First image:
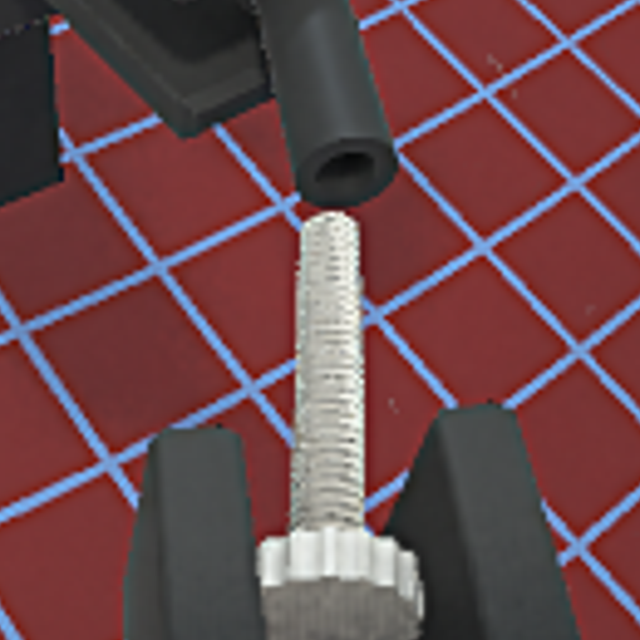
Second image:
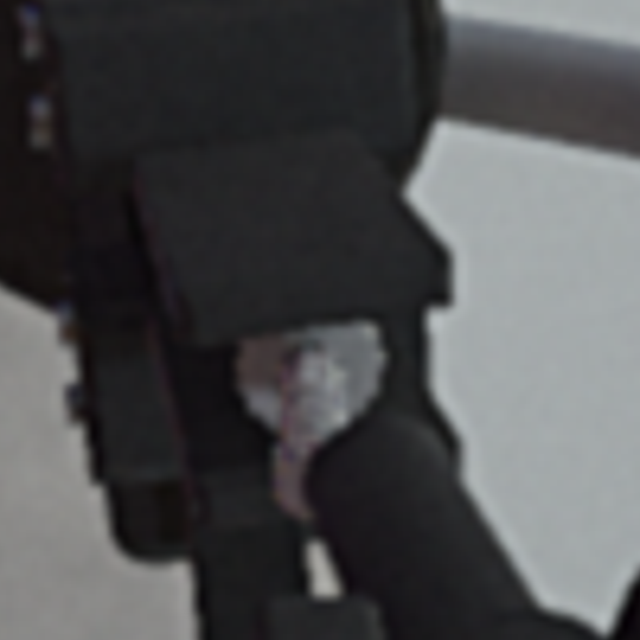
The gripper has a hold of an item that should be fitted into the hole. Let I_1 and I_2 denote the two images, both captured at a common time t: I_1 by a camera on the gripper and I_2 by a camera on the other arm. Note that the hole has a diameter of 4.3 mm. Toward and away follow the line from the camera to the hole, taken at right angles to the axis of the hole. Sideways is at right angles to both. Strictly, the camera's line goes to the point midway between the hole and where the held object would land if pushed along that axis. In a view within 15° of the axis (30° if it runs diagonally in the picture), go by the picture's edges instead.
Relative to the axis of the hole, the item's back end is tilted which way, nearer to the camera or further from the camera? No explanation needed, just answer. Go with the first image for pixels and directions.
Nearer
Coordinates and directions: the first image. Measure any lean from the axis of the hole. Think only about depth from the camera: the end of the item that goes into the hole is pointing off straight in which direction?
Away from the camera
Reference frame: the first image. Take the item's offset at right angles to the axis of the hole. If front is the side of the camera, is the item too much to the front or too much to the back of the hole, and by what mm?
Too much to the back, 2 mm.
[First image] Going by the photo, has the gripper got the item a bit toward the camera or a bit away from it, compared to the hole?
A bit away from the camera, 2 mm.
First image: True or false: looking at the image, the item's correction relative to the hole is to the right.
True
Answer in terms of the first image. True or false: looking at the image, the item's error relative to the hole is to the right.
False
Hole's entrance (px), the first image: (346, 174)
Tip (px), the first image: (329, 233)
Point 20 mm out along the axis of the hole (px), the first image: (407, 417)
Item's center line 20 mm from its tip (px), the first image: (328, 457)
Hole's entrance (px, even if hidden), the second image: (374, 479)
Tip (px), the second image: (314, 483)
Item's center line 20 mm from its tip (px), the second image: (310, 395)
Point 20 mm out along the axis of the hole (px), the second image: (303, 336)
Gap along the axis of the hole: 3 mm
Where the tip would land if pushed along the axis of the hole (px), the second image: (326, 510)
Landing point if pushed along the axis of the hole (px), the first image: (321, 199)
